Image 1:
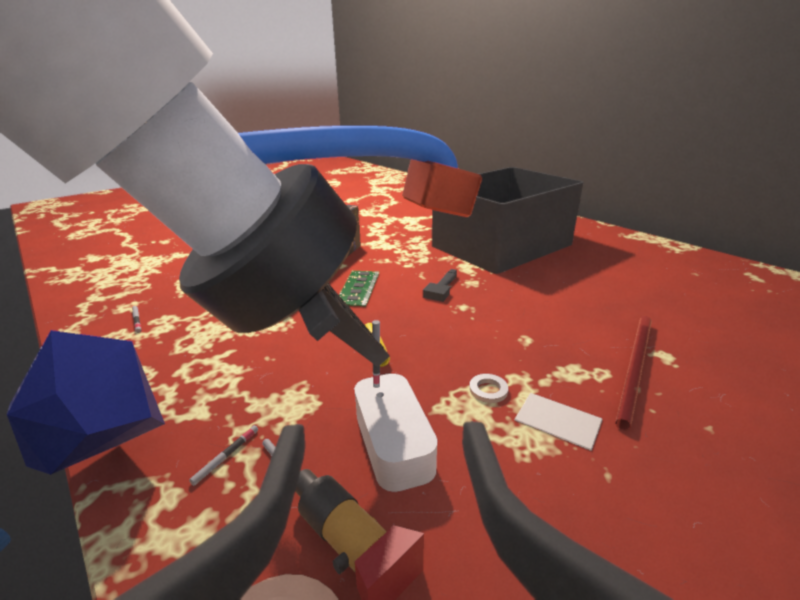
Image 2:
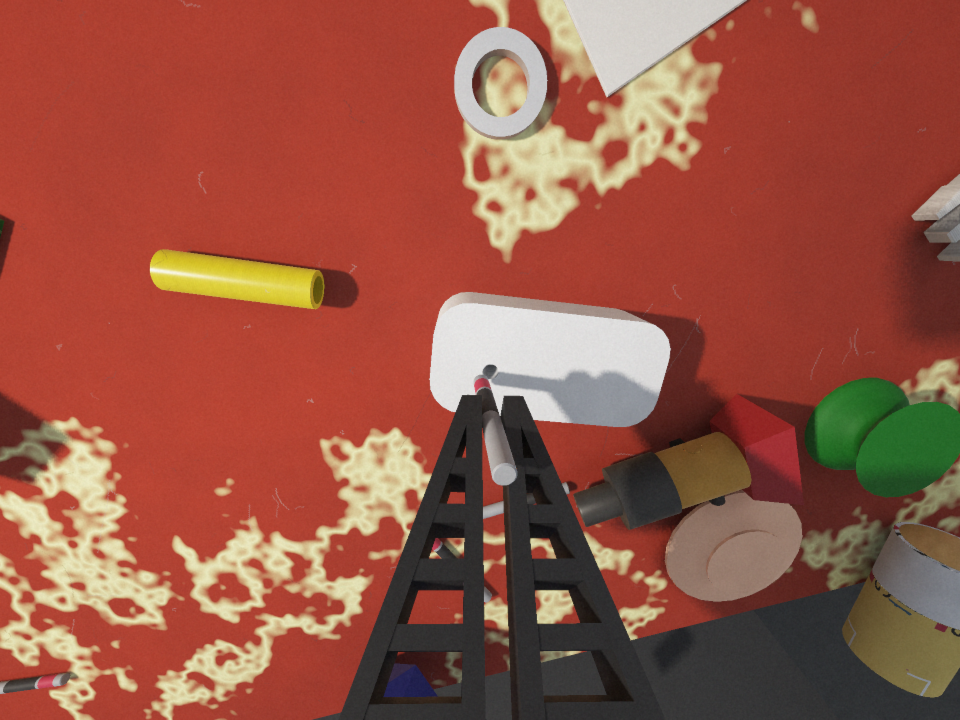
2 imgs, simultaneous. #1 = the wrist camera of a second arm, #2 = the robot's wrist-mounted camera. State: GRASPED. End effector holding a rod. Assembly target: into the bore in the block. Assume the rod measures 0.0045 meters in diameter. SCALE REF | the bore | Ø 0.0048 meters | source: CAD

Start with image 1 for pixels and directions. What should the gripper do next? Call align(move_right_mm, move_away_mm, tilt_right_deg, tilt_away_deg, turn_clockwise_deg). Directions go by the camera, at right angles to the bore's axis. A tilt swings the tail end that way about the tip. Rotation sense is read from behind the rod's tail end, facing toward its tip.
align(2.2, -2.7, -2, 1, 0)
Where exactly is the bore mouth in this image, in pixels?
x=380, y=394
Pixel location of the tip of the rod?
x=376, y=386
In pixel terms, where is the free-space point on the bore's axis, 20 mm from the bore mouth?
x=379, y=368
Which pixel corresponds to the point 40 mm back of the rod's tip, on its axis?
x=376, y=333
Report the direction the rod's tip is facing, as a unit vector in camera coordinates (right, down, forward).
[-0.02, 0.87, 0.50]
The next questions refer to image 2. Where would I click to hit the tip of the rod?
x=480, y=381
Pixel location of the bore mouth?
x=490, y=372
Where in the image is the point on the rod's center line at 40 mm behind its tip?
x=499, y=452
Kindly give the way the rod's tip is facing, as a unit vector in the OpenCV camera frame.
[-0.08, -0.29, 0.95]
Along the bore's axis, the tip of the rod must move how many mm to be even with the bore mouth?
4.7 mm
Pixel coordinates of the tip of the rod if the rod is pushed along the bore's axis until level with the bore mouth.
x=480, y=375
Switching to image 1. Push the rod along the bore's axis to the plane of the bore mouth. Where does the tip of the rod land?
x=376, y=392
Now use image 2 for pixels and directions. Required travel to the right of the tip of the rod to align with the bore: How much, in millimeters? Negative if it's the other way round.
3.4
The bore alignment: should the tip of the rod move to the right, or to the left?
Right
